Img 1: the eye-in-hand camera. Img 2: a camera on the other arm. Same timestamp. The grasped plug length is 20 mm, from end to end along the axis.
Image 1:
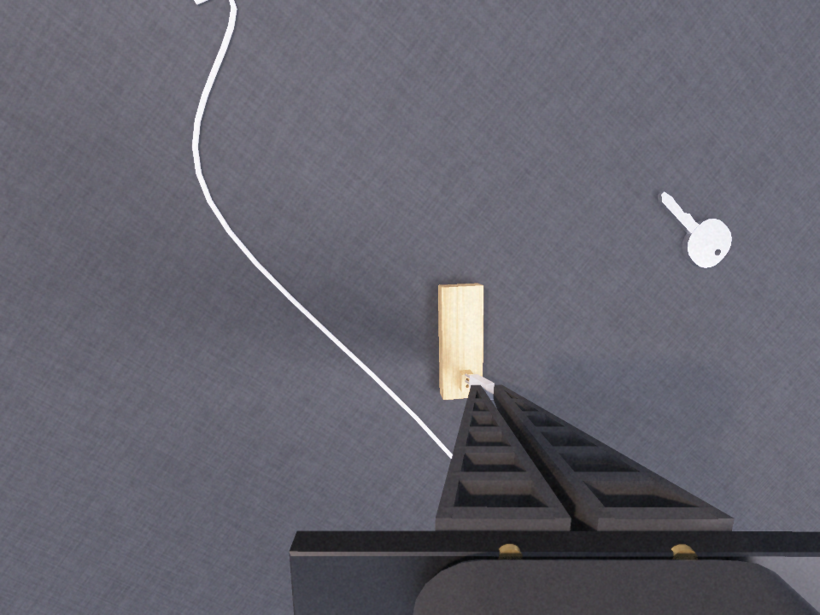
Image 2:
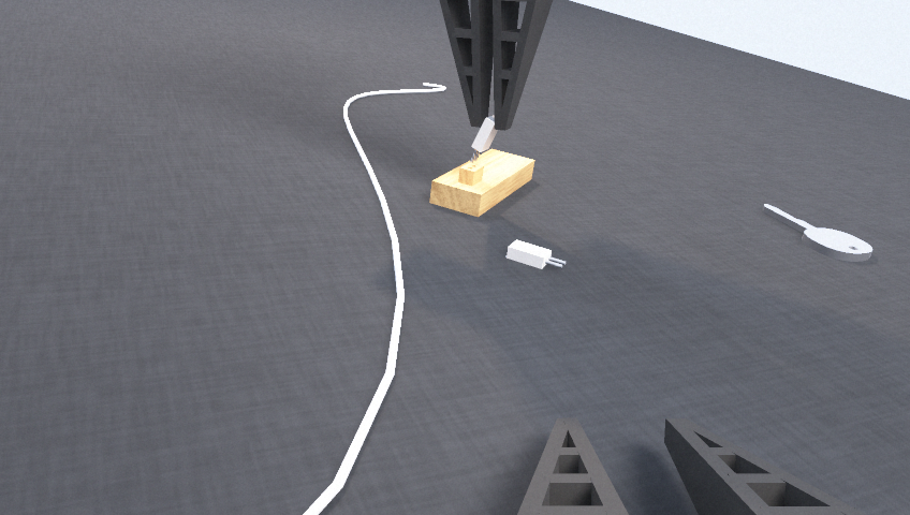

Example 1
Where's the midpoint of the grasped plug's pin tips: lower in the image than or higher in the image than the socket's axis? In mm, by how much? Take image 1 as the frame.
4 mm higher

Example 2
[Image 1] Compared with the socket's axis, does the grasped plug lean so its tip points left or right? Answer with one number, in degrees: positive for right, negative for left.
-18

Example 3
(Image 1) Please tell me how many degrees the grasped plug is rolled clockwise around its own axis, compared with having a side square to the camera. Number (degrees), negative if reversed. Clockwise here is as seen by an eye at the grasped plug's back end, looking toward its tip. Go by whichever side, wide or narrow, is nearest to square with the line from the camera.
-34
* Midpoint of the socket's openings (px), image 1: (467, 383)
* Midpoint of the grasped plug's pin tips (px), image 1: (465, 377)
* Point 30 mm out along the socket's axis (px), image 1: (486, 410)
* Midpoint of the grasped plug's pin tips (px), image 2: (473, 161)
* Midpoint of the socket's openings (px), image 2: (472, 166)
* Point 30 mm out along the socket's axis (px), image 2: (482, 94)
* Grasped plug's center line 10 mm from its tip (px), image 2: (483, 140)
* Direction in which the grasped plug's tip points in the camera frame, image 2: [-0.41, 0.77, 0.49]
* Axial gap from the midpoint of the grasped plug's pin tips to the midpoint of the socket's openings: 1 mm
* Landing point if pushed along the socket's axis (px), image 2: (472, 164)
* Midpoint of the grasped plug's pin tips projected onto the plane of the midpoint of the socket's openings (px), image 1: (465, 376)

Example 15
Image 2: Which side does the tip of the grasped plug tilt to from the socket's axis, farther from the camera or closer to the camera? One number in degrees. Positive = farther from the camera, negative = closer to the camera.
6

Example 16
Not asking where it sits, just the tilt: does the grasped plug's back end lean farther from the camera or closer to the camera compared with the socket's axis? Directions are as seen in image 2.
Closer
